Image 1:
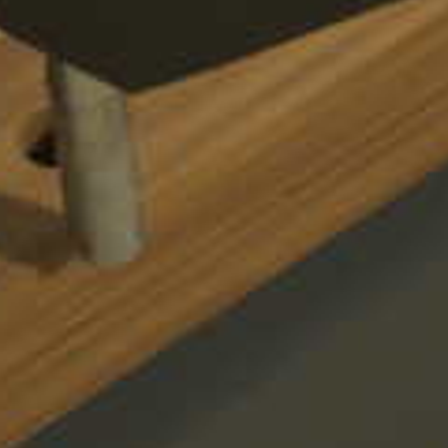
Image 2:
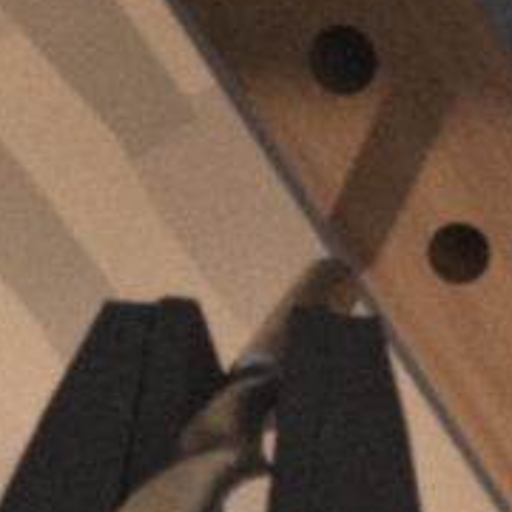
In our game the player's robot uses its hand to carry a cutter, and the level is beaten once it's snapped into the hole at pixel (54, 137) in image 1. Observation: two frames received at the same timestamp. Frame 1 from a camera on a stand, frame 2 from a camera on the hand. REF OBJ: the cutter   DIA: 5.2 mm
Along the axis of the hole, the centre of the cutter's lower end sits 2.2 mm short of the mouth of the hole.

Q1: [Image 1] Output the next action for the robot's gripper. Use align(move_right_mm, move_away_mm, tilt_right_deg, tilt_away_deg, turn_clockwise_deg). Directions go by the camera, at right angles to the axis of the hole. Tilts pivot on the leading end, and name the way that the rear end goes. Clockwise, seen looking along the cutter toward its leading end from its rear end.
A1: align(-3.8, 10.3, 5, 1, 0)
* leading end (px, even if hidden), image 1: (107, 239)
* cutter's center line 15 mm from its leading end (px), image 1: (89, 110)
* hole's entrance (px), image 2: (459, 253)
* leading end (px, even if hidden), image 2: (329, 287)
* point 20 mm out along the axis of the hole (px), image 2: (449, 333)
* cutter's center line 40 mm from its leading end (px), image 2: (231, 445)
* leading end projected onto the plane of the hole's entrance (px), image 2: (332, 279)
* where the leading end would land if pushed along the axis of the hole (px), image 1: (106, 258)

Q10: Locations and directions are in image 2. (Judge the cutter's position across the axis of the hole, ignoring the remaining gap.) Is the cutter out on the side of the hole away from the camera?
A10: Yes

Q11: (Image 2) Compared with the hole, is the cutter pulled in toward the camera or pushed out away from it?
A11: Pushed out

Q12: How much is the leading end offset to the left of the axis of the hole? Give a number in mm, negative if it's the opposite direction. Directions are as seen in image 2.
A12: 10
